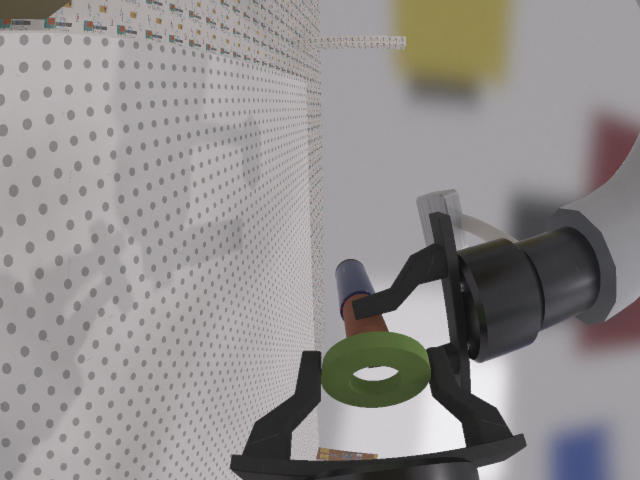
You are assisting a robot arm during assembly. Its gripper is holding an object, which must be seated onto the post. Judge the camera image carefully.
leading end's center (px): (375, 366)
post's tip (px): (370, 345)
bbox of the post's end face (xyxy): [347, 325, 392, 364]
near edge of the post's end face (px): (365, 326)
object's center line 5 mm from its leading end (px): (375, 375)
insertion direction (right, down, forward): [0.01, -0.18, 0.98]
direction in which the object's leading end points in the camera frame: [0.09, -0.50, 0.86]
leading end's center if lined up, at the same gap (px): (375, 366)
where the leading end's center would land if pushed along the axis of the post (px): (369, 345)
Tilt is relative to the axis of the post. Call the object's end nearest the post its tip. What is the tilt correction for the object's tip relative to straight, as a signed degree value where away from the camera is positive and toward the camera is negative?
+17.3°
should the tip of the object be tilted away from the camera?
yes
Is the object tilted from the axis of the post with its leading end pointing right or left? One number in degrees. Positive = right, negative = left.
9.6
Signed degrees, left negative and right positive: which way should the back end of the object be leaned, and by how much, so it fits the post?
+9.6°
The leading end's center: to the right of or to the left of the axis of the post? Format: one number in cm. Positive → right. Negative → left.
-0.02
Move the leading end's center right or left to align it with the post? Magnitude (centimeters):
right, 0.02 cm
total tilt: 19.7°
